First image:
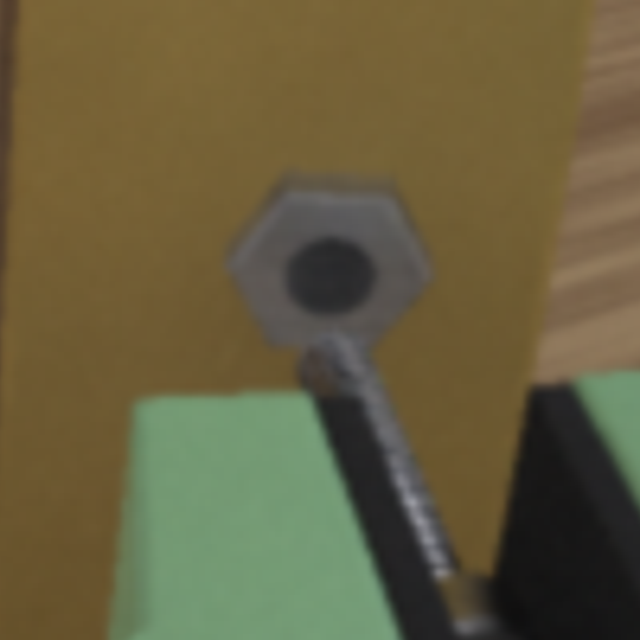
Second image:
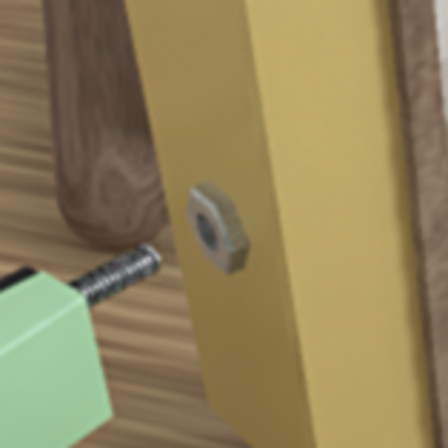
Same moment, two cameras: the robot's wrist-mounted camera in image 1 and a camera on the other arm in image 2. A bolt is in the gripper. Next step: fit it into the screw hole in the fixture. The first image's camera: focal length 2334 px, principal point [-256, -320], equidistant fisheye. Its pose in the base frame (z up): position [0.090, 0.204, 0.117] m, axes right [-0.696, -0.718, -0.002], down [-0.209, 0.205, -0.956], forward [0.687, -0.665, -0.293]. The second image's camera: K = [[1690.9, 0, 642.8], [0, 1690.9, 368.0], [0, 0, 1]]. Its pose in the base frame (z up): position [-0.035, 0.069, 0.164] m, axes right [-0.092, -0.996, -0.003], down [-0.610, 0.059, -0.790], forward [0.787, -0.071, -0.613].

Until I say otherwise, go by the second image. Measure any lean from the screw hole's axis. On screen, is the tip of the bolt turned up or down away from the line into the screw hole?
up
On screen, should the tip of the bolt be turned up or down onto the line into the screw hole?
down
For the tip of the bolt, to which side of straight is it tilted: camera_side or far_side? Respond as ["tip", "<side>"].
["tip", "far_side"]
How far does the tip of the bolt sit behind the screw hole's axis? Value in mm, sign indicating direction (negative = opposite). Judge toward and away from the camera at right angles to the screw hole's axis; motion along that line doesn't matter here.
0
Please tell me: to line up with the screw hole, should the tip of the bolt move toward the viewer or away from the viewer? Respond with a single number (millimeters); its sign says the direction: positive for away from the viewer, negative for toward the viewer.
0
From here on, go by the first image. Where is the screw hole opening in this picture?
[330, 277]
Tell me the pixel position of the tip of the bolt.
[331, 360]
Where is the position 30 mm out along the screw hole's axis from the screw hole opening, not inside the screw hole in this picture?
[350, 627]
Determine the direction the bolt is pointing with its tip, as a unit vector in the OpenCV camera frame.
[0.00, -0.28, 0.96]
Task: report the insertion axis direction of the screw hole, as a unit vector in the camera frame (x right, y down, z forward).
[0.19, -0.29, 0.94]
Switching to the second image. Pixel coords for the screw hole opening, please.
[207, 232]
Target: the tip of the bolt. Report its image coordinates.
[151, 257]
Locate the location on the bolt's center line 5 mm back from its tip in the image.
[117, 275]
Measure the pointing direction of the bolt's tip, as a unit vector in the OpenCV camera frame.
[0.63, -0.47, 0.62]
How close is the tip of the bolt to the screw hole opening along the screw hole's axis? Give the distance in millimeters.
8 mm
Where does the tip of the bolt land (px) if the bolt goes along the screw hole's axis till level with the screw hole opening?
[207, 235]
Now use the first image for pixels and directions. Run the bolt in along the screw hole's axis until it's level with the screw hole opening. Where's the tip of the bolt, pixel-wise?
[326, 284]
